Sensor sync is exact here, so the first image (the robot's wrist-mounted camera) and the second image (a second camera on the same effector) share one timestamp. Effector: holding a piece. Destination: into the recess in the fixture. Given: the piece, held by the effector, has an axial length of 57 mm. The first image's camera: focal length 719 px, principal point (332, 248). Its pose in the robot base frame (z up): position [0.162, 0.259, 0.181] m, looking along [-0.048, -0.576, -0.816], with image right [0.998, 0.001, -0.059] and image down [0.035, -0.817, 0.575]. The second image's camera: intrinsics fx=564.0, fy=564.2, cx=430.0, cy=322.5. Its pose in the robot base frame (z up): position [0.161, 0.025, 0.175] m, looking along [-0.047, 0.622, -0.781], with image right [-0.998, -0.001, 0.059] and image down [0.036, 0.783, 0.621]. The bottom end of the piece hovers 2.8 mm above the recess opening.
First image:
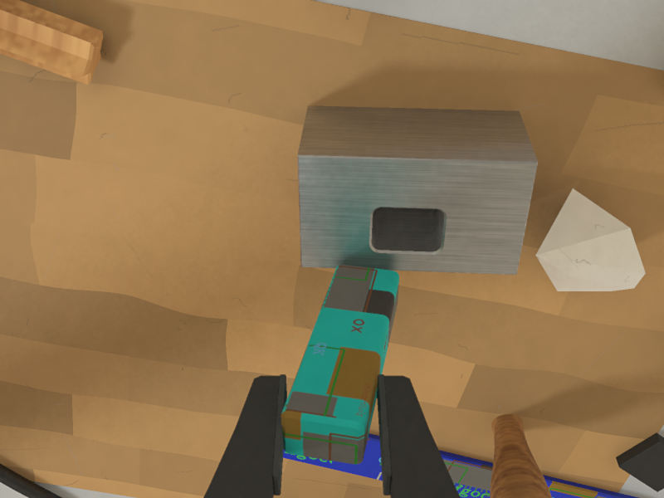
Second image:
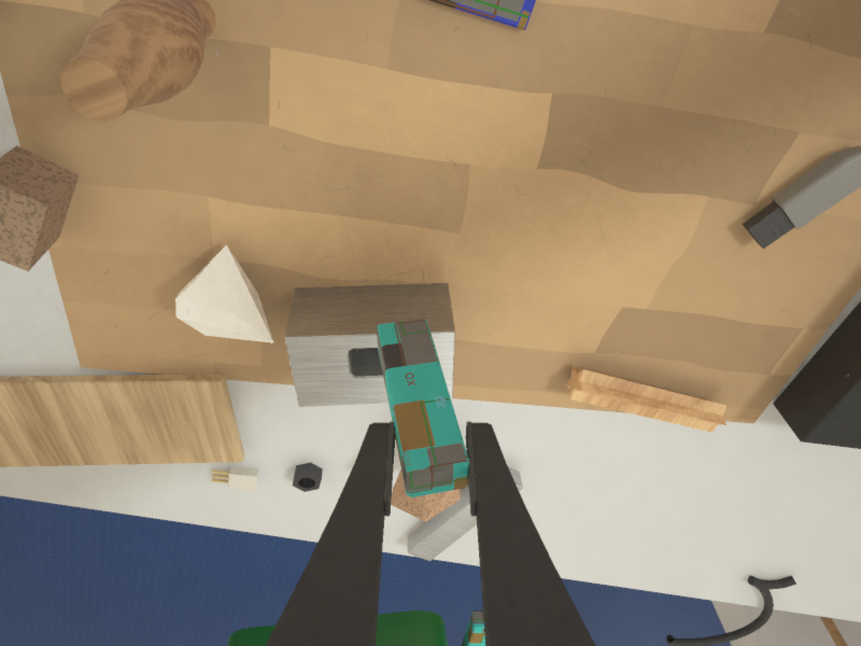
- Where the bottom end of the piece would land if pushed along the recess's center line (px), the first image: (367, 278)
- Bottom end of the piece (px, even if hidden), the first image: (367, 284)
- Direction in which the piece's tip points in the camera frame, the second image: [-0.20, -0.66, 0.72]
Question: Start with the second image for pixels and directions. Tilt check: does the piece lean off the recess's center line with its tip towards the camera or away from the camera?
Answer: Towards
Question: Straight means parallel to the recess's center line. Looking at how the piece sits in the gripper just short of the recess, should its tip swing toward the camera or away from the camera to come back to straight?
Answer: Its tip should swing 4° away from the camera.
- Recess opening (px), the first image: (407, 231)
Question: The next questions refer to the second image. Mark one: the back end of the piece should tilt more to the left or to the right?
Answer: left
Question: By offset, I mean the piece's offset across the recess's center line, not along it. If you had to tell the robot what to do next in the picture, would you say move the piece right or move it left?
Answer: I'd say move it left.
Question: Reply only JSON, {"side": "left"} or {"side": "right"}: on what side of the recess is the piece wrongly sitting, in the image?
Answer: {"side": "right"}
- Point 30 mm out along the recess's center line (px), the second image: (373, 429)
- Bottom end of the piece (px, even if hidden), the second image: (402, 332)
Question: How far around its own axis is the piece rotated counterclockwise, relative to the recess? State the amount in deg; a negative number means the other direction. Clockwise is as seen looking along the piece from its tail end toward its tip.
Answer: 0
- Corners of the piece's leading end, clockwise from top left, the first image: (340, 265), (396, 272), (394, 303), (339, 296)
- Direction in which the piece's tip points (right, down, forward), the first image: [0.20, -0.51, 0.84]
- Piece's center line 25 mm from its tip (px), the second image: (416, 389)
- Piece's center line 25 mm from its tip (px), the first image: (350, 342)
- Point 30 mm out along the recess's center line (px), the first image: (411, 307)
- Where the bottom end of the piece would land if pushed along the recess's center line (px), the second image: (401, 327)
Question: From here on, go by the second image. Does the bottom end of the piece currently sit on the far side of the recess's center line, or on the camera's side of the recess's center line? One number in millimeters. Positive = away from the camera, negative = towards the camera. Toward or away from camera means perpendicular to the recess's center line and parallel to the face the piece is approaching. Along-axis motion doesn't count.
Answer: -15.8
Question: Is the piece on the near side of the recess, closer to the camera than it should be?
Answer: Yes
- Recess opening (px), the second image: (375, 363)
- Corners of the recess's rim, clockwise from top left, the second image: (347, 349), (400, 347), (401, 375), (351, 377)
